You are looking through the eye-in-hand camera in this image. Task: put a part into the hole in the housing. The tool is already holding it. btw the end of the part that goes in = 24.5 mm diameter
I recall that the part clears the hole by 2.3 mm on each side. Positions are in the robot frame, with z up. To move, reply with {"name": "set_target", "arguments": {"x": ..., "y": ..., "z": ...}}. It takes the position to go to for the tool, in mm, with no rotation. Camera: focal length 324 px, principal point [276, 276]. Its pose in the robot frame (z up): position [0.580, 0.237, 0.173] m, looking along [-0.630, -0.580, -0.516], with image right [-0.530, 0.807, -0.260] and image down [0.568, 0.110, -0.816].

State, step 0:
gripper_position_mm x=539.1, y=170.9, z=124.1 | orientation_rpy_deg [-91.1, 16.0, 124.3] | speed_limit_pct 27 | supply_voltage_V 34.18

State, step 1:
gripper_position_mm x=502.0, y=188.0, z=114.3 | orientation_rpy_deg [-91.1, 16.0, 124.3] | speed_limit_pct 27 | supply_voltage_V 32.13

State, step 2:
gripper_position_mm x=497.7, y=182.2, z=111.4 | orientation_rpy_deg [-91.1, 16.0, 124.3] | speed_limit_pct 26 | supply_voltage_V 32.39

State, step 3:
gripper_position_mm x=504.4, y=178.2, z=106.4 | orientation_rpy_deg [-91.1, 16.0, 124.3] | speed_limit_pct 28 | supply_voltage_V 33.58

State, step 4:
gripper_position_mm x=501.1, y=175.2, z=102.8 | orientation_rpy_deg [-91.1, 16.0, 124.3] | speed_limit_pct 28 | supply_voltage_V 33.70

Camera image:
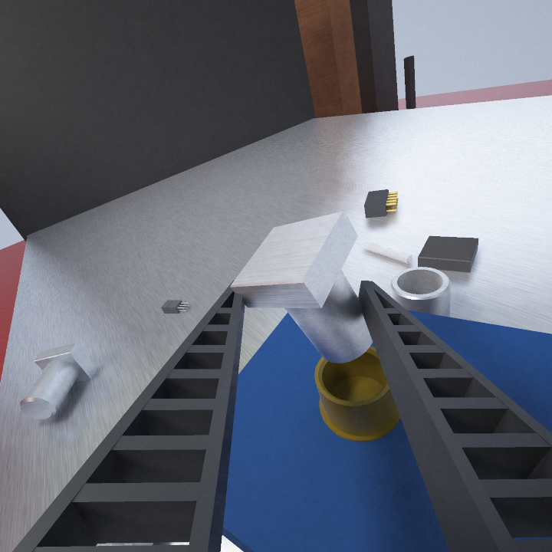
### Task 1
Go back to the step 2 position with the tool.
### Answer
{"name": "set_target", "arguments": {"x": 497.7, "y": 182.2, "z": 111.4}}
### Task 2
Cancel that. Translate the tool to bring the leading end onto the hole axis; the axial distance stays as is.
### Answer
{"name": "set_target", "arguments": {"x": 497.1, "y": 172.1, "z": 102.8}}
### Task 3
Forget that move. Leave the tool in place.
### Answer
{"name": "set_target", "arguments": {"x": 501.1, "y": 175.2, "z": 102.8}}
